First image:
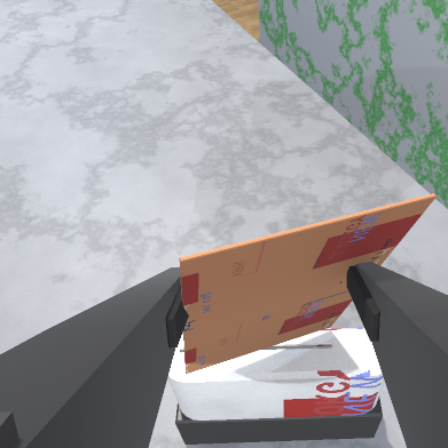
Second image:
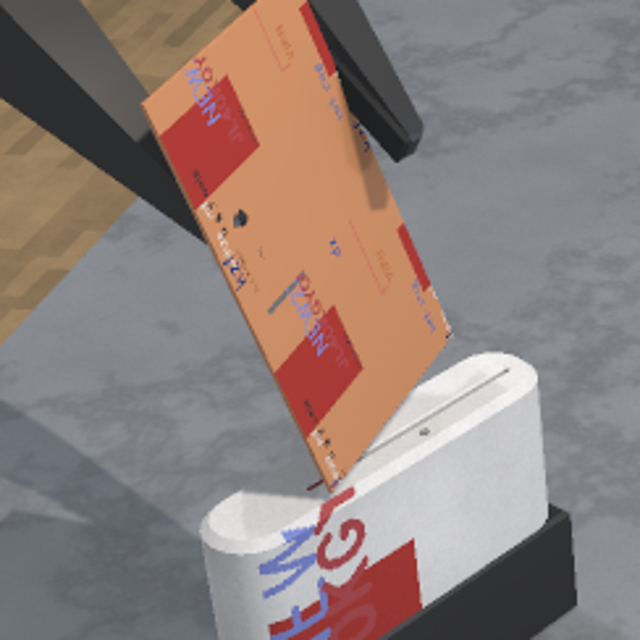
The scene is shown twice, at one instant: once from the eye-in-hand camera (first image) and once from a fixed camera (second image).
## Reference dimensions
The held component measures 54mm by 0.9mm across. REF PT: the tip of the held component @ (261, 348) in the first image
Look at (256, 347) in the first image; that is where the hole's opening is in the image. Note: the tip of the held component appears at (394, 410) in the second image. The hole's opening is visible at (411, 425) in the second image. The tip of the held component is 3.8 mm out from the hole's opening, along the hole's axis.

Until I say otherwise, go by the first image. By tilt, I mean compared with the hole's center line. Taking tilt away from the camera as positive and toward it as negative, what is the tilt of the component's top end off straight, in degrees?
-14°
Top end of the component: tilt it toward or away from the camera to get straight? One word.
away
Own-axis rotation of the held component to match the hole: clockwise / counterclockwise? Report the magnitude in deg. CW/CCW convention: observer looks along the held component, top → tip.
20° clockwise
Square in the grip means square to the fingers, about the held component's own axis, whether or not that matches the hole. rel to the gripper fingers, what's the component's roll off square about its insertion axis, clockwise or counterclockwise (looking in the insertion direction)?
counterclockwise
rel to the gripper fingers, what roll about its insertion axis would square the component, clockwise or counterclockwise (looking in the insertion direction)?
clockwise
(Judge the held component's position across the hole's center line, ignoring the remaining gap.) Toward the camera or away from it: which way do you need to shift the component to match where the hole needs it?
Away
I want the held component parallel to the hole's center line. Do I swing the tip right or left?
Right
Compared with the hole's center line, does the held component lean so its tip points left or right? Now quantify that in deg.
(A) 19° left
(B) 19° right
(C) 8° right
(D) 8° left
D
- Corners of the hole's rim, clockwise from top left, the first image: (182, 348), (328, 343), (329, 347), (182, 351)
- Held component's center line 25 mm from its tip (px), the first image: (271, 325)
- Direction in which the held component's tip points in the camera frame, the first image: [-0.17, 0.42, 0.89]
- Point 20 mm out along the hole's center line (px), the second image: (401, 342)
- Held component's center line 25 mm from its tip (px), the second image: (347, 308)
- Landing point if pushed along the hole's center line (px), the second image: (396, 426)
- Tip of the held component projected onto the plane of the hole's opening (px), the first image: (261, 353)
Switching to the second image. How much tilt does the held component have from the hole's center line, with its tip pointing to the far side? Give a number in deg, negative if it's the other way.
-4
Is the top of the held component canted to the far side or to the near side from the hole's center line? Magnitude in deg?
4° to the far side
